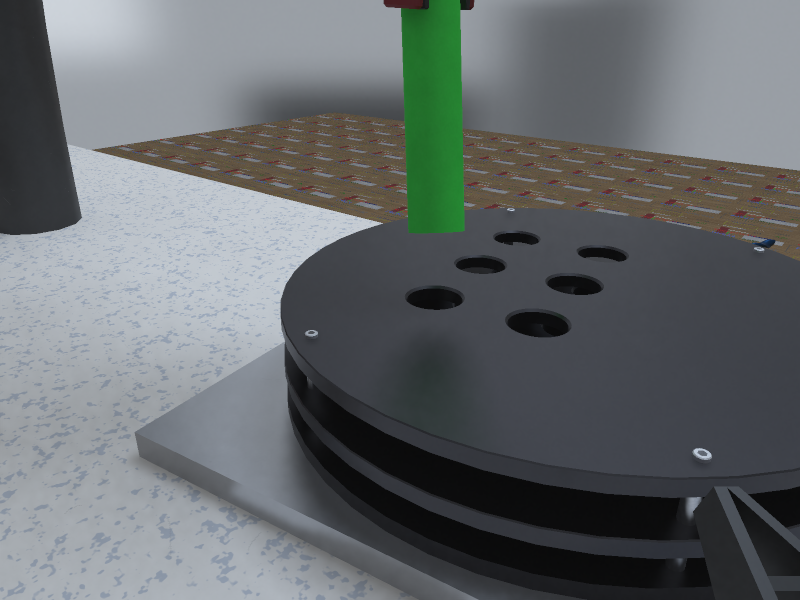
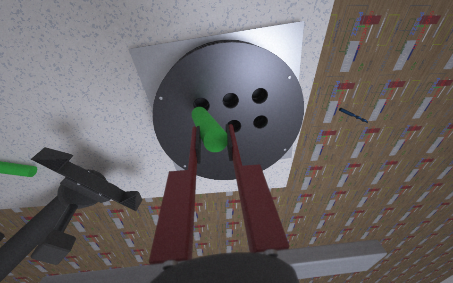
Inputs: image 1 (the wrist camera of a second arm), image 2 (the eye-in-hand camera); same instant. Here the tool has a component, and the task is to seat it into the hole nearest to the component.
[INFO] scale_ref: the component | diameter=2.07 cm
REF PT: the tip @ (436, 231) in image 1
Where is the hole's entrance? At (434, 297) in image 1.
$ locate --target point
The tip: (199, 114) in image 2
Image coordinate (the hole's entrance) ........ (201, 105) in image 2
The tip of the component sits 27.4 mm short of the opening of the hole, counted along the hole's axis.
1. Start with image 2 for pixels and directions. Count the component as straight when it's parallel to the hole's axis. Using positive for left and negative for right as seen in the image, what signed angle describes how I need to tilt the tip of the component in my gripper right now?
-9°
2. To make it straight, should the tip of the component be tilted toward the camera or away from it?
The tip should be tilted 13° toward the camera.
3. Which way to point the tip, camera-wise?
Toward the camera.
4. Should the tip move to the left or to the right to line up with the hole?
right
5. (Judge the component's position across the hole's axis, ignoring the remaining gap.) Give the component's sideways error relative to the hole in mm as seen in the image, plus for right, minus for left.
-2 mm
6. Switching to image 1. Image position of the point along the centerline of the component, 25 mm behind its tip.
(434, 162)
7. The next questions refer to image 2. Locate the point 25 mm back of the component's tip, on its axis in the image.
(202, 119)
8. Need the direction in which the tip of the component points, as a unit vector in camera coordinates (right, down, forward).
[-0.28, -0.35, 0.89]
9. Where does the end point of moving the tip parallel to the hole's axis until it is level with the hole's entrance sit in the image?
(200, 106)
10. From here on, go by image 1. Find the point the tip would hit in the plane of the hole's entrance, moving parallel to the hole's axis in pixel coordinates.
(434, 299)
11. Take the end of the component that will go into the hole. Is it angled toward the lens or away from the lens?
Toward the lens
